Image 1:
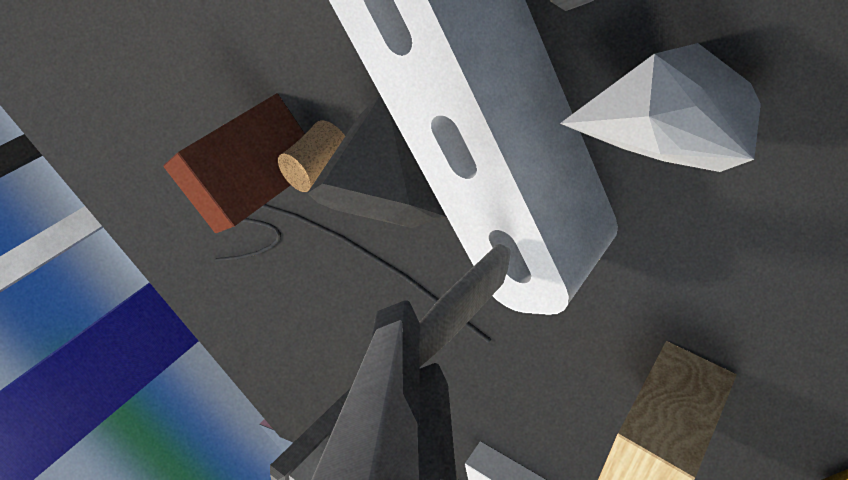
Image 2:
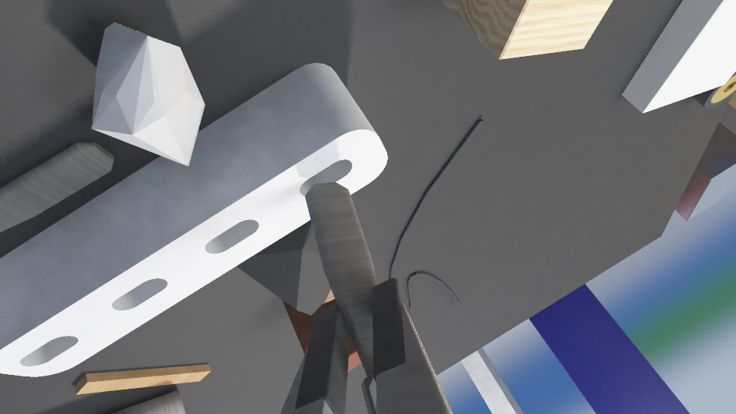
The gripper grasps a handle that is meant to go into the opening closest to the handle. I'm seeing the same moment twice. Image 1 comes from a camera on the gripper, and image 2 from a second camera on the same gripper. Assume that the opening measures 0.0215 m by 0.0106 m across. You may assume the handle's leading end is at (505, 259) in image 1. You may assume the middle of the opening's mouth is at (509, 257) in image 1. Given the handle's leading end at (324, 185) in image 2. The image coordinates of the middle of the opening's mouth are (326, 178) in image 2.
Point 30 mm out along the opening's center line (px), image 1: (457, 319)
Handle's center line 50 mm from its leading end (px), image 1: (412, 352)
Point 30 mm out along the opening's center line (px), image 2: (362, 243)
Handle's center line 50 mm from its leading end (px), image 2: (361, 309)
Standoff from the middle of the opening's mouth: 3.2 mm
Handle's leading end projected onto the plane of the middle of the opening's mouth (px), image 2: (321, 179)
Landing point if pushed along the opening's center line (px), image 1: (510, 253)

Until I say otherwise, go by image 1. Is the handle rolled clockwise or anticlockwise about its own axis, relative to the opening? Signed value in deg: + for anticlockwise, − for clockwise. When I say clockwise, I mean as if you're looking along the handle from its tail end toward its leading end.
-30

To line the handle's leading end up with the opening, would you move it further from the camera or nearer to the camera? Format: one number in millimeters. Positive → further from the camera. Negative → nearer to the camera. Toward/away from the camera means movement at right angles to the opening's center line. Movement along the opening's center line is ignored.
1.9

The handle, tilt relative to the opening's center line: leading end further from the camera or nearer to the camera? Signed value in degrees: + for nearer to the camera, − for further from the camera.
-11

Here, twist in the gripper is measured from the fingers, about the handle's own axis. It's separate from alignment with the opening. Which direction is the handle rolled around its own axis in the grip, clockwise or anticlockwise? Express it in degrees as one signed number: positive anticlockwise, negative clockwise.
-31

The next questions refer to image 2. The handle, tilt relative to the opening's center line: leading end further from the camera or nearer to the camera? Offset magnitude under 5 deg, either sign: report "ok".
Further
